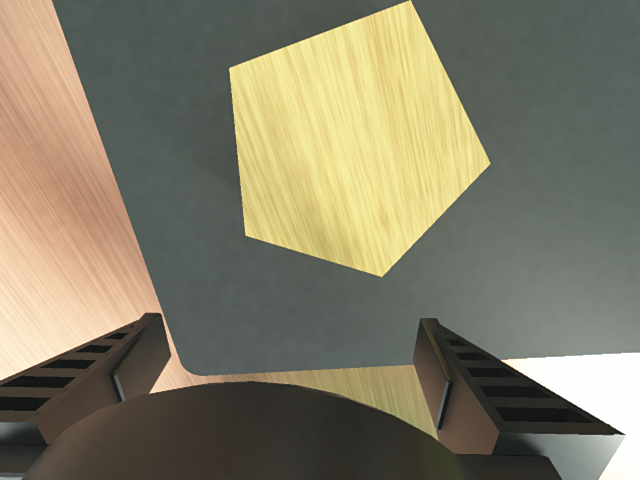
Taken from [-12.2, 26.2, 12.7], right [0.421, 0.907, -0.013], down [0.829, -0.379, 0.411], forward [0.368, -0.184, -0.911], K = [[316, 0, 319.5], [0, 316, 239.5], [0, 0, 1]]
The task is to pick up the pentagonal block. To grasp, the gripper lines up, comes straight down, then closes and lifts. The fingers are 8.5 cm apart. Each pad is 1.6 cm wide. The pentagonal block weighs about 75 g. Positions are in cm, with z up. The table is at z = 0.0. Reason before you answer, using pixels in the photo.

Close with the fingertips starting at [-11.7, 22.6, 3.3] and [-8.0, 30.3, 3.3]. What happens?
Open fingertips: [224, 170] and [509, 174]
Their height above the table: 3.3 cm
Way in: clear.
Between the pads: nothing. They close 0.5 cm short of it.
Answer: The fingers miss it, and close on air.
